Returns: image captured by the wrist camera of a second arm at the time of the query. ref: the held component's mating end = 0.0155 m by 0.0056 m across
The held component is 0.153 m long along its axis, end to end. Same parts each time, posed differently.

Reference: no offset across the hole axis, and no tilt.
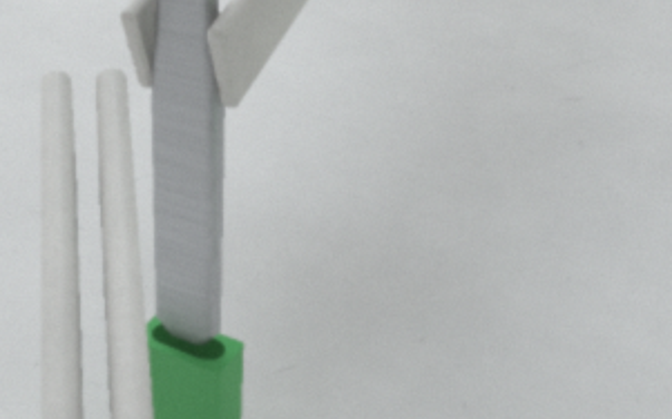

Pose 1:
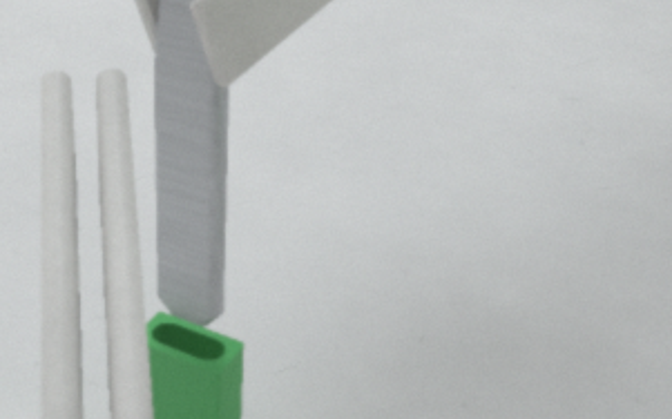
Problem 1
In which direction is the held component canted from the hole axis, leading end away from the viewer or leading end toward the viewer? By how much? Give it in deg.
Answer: 0°
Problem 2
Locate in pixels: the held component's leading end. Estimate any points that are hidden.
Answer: (190,316)
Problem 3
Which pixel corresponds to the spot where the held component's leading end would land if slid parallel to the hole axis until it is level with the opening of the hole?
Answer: (190,342)

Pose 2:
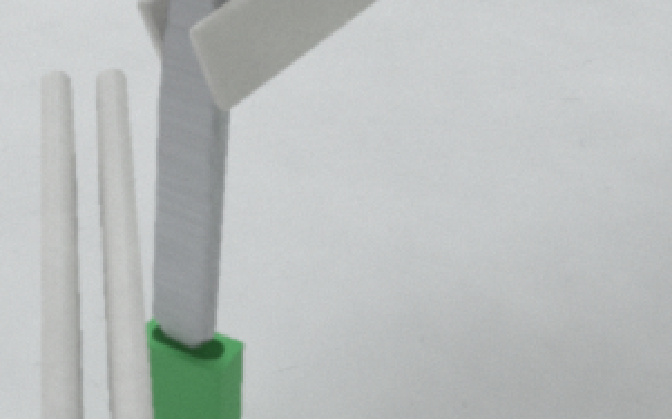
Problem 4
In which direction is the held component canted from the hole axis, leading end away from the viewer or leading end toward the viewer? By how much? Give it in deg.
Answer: 1° toward
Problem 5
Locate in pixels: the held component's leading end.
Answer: (182,337)
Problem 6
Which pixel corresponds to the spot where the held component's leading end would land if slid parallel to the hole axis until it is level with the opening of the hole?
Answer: (182,345)

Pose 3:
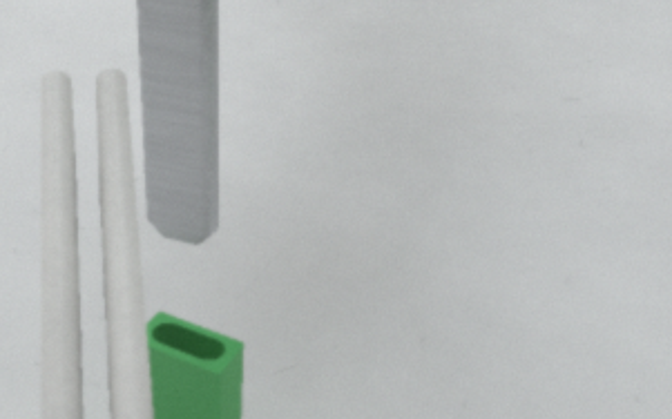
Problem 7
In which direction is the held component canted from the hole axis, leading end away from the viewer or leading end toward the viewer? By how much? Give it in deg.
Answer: 4° away
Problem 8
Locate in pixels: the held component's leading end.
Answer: (182,236)
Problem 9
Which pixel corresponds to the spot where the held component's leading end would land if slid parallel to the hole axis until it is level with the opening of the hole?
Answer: (182,337)

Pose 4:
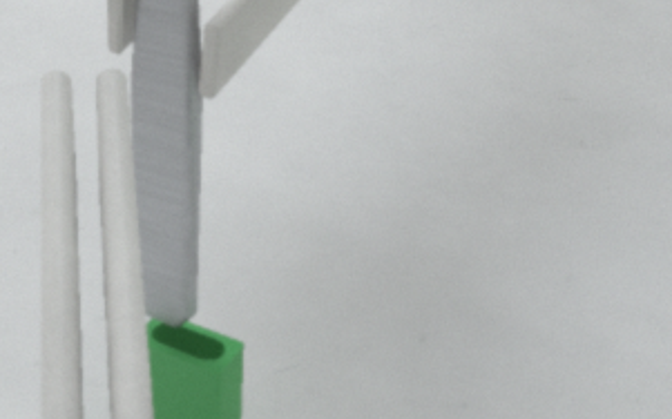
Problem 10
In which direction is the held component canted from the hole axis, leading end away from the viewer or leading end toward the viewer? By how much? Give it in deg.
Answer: 1° toward
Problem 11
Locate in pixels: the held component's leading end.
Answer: (164,317)
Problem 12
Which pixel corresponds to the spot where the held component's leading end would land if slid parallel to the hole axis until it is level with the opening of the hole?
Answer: (164,332)

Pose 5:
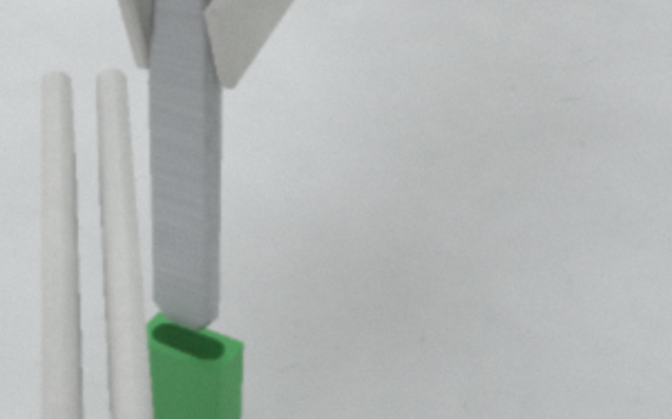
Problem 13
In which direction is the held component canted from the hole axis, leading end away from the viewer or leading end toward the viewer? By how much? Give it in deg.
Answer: 0°
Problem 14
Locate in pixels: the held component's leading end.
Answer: (185,321)
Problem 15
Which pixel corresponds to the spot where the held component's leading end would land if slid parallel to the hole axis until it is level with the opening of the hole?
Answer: (185,341)

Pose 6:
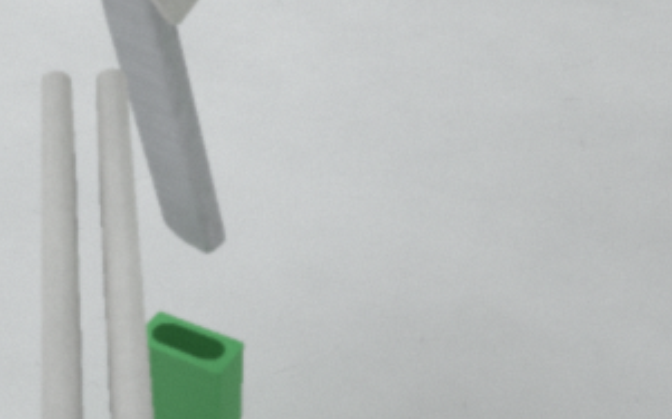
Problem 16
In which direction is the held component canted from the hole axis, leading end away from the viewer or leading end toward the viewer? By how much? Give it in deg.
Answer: 13° away
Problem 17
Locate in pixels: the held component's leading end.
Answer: (197,241)
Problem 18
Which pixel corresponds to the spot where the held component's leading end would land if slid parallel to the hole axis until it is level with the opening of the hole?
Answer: (197,344)

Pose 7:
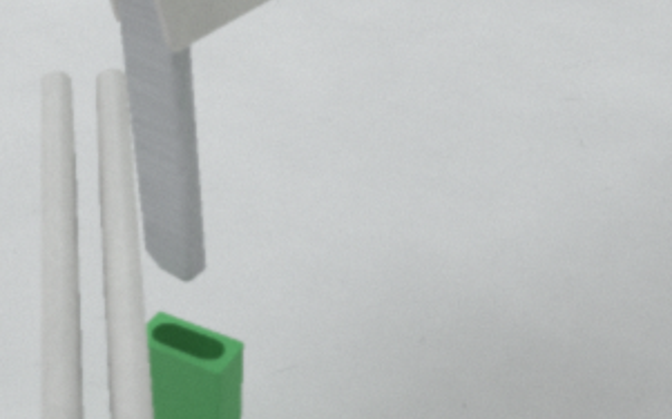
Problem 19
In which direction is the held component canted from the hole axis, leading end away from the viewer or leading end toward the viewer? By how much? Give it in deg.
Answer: 5° away
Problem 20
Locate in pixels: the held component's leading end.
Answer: (176,270)
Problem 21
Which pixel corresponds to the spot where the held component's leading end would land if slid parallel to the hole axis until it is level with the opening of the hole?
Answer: (177,332)
